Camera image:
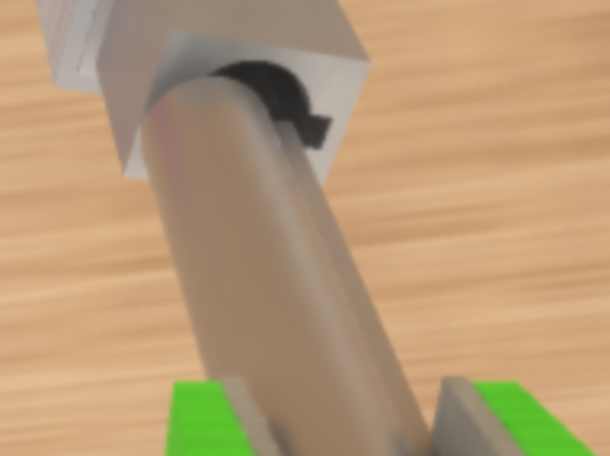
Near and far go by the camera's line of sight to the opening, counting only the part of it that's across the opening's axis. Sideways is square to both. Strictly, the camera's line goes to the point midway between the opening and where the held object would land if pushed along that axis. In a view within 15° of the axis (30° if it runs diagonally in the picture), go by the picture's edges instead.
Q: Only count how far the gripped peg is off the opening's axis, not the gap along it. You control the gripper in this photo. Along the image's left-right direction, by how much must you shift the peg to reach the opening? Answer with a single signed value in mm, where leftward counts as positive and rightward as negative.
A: -5.2 mm
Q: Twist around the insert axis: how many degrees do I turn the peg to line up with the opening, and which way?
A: 9°, clockwise
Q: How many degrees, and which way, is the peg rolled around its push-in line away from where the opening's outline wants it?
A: 9° counterclockwise.
